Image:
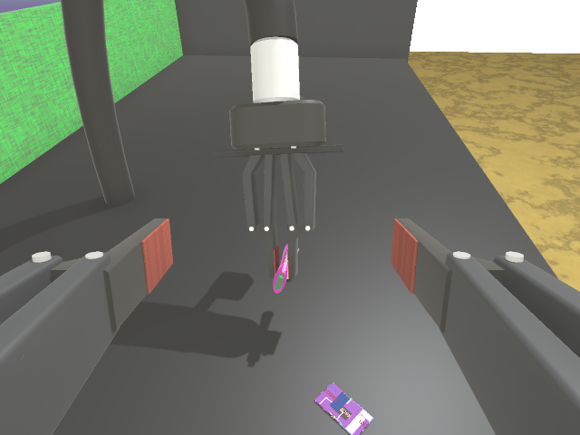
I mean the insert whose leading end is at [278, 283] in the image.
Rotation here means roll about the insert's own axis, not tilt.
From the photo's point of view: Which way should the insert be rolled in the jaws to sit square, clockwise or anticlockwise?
anticlockwise

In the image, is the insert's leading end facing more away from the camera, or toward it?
toward

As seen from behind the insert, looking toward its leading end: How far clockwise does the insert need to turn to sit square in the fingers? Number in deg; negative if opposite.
19

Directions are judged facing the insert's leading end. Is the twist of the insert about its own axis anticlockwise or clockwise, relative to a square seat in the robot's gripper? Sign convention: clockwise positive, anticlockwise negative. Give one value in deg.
19

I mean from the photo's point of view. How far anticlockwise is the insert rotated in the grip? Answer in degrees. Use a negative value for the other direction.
-19
